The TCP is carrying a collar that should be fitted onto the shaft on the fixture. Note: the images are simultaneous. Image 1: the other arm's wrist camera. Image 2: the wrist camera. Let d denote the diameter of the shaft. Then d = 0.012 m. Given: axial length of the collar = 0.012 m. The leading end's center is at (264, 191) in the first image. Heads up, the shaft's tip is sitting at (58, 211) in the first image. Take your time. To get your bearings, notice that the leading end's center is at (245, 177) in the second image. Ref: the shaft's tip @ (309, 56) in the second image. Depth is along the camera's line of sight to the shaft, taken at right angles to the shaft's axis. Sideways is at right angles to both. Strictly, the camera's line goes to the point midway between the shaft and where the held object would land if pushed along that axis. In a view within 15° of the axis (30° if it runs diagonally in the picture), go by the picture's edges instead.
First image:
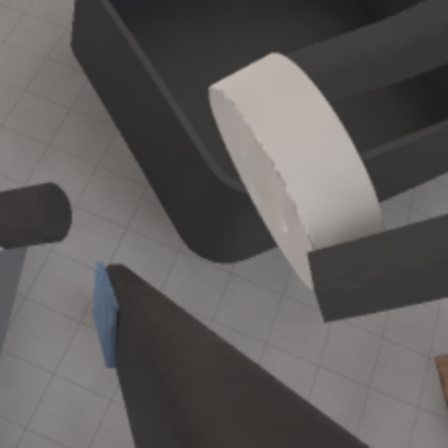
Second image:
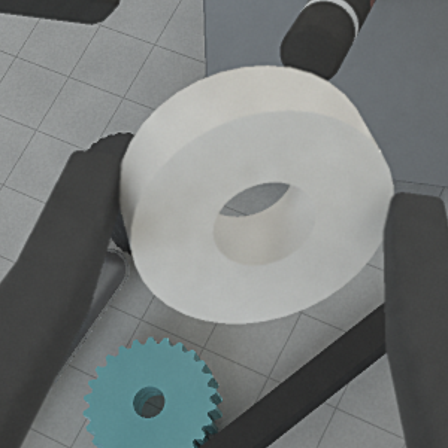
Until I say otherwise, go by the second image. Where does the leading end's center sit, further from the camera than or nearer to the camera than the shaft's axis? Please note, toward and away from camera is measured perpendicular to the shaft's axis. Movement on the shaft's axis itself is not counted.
further
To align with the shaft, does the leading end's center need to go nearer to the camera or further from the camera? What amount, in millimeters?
nearer, 3.3 mm
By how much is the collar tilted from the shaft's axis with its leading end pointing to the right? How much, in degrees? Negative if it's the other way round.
-30
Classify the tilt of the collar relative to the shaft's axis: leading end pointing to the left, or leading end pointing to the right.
left
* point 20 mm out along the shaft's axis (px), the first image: (150, 196)
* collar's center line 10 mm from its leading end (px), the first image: (313, 164)
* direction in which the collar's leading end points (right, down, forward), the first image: [-0.88, 0.47, 0.12]
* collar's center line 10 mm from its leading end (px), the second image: (261, 215)
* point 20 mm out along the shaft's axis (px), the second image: (282, 102)
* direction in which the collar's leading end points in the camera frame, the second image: [-0.23, -0.65, 0.72]
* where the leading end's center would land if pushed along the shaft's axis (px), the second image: (306, 73)
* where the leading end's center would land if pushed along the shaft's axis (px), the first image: (66, 222)
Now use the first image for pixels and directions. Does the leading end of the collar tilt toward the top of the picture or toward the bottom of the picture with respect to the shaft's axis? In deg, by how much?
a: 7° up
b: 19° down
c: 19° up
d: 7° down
b
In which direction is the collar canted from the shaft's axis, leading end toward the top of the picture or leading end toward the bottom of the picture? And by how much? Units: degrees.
down, 19°
